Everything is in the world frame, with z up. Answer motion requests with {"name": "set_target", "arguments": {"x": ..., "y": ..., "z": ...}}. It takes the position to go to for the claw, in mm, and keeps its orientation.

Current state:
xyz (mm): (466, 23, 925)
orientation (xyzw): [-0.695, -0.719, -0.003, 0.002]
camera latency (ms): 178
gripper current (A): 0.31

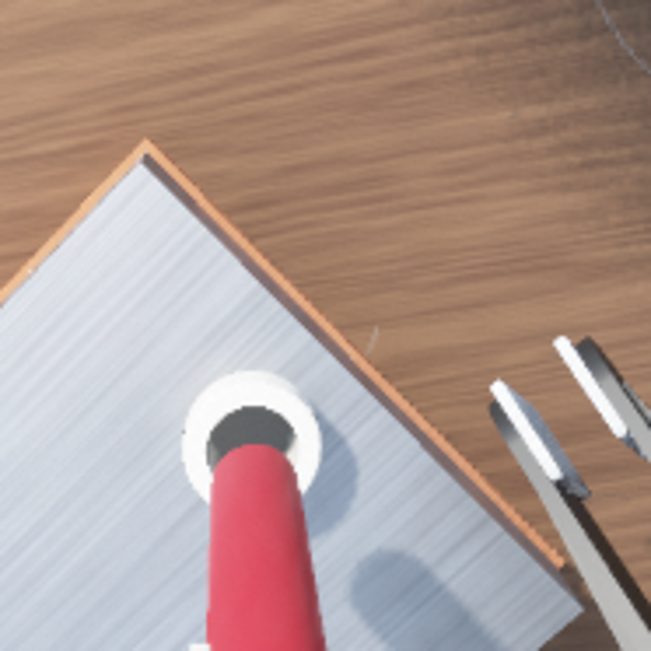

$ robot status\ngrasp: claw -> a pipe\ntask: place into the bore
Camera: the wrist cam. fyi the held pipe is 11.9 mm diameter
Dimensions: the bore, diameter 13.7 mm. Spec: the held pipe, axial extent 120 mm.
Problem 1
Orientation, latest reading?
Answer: [-0.695, -0.719, -0.003, 0.002]

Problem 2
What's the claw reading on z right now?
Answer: 925
